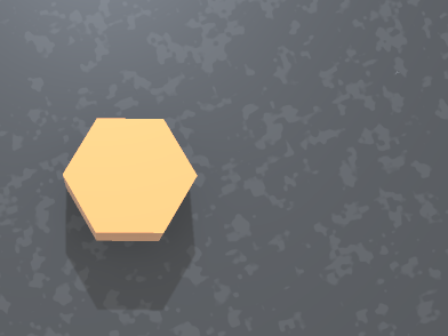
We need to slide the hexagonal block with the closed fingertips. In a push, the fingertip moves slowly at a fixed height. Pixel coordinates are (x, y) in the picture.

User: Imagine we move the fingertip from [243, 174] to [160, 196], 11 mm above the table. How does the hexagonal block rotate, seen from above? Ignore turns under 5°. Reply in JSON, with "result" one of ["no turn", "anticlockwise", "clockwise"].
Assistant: {"result": "clockwise"}
